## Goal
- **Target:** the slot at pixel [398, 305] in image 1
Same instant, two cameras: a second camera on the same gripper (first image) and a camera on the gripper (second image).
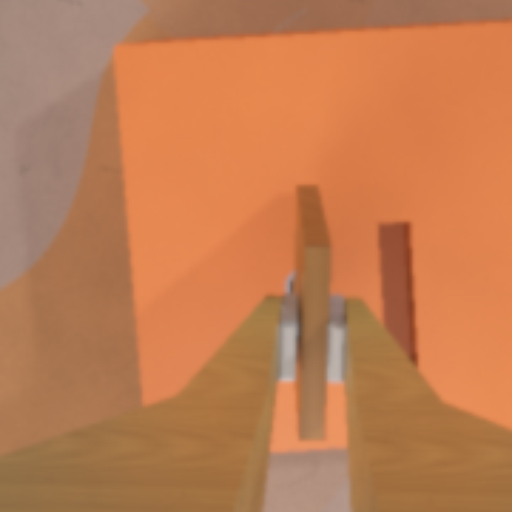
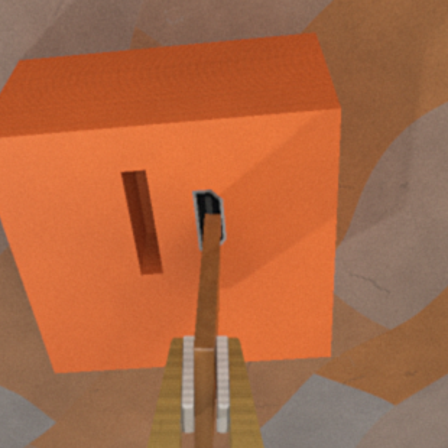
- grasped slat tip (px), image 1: (304, 263)
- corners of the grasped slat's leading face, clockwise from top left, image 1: (296, 184), (318, 185), (312, 340), (291, 340)
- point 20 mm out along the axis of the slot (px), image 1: (407, 335)
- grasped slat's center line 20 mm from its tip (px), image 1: (308, 295)
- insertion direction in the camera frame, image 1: [-0.04, -0.13, 0.99]
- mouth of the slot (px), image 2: (143, 225)
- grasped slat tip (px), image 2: (212, 263)
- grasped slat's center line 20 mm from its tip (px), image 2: (209, 318)
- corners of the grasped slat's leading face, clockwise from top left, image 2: (205, 213), (221, 214), (219, 307), (205, 307)
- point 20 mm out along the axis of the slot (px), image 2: (135, 280)
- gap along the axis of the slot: 0.41 cm
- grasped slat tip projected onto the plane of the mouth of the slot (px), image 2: (212, 252)
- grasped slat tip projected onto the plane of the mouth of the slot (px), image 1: (304, 258)
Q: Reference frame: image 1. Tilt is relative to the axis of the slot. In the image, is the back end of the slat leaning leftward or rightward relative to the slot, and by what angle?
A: Rightward, 2°
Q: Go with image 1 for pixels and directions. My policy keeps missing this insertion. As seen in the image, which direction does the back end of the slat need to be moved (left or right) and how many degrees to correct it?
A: Left, 2 degrees
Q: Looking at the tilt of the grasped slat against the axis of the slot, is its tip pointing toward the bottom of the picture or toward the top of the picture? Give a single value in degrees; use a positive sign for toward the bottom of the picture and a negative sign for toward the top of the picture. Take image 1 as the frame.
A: -2
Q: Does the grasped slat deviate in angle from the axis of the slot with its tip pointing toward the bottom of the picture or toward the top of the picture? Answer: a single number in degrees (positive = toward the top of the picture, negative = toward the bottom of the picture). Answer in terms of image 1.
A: 2
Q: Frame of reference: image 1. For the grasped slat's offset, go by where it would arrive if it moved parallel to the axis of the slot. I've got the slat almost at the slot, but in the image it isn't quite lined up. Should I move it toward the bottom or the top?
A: bottom
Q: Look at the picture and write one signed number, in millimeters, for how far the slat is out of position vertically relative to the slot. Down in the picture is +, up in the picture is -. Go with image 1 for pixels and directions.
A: -7.9 mm
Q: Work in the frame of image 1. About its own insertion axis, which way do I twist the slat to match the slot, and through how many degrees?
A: Counterclockwise, through 5 degrees.
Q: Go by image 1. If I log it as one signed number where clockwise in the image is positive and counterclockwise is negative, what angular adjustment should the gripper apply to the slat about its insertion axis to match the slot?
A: -5°
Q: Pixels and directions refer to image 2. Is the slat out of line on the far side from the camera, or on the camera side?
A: On the far side from the camera, 6.0 mm.
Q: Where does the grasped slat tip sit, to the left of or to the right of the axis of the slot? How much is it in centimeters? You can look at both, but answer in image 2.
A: right, 1.63 cm
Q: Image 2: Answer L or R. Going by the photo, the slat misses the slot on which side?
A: R
